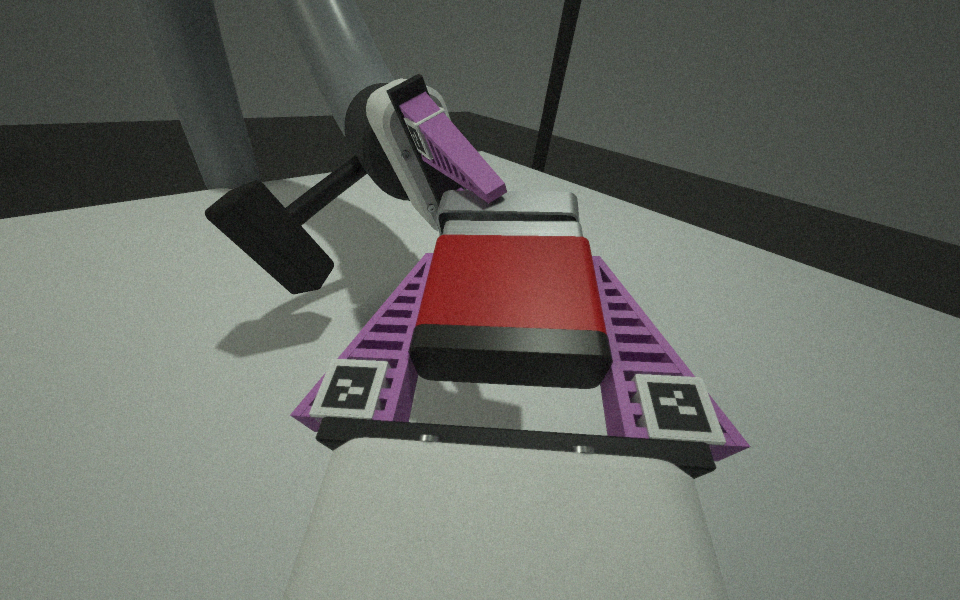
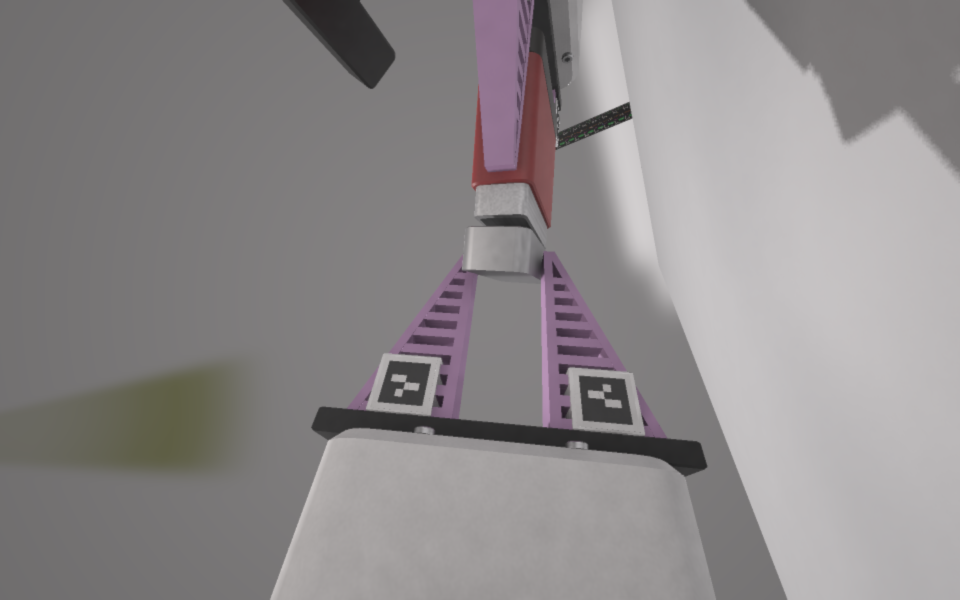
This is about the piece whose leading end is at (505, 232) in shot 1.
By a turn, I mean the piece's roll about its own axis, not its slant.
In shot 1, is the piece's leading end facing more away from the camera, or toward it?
toward

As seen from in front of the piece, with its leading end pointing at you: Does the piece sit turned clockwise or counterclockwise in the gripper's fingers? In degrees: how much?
13° clockwise
